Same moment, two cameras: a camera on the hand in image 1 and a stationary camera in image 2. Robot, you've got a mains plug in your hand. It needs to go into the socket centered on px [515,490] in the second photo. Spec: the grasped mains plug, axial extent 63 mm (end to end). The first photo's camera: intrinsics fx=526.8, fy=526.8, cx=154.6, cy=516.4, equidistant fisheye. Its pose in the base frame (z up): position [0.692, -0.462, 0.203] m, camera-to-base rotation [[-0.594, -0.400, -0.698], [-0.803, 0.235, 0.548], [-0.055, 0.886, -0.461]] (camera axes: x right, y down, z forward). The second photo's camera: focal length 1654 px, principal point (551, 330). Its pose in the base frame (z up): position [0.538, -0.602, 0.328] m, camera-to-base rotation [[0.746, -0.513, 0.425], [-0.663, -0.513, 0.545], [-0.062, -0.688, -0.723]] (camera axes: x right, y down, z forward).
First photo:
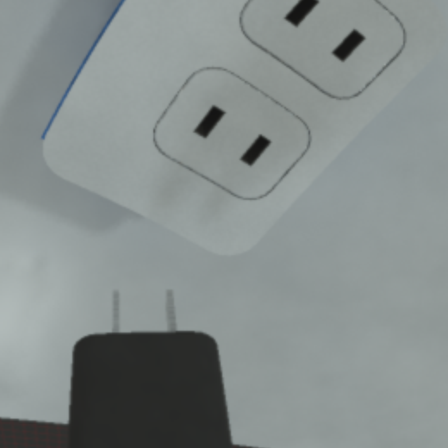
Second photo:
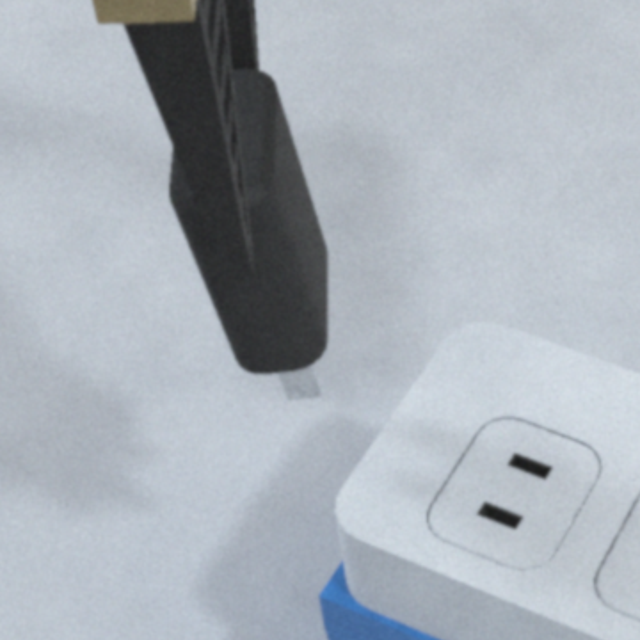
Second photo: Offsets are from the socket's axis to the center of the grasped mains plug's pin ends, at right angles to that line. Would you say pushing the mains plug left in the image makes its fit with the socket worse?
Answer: Yes

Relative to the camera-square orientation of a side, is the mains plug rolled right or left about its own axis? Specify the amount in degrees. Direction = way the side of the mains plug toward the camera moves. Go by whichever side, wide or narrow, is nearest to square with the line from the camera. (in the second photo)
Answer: left, 16°

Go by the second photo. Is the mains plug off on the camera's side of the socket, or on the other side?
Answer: the other side

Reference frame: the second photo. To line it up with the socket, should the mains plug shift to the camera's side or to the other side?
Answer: the camera's side

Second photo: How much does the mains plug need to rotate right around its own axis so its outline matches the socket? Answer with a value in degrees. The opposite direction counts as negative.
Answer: -30

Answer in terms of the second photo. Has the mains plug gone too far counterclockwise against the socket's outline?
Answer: Yes

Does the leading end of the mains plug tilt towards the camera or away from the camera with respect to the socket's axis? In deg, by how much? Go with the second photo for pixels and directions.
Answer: away, 3°

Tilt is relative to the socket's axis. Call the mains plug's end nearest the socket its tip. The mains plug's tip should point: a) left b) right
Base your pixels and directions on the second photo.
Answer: a

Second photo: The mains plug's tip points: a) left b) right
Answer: b
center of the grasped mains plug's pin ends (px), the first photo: (142, 298)
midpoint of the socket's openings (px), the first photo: (233, 136)
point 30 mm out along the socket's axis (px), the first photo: (249, 184)
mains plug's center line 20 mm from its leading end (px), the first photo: (145, 357)
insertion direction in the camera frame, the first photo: [0.02, -0.86, 0.51]
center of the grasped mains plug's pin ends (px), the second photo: (306, 369)
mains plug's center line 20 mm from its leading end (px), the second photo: (282, 302)
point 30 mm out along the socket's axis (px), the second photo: (512, 388)
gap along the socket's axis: 16 mm
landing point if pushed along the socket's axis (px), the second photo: (314, 421)
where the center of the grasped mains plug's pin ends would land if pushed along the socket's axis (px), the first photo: (144, 265)

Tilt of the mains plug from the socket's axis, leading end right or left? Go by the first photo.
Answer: left
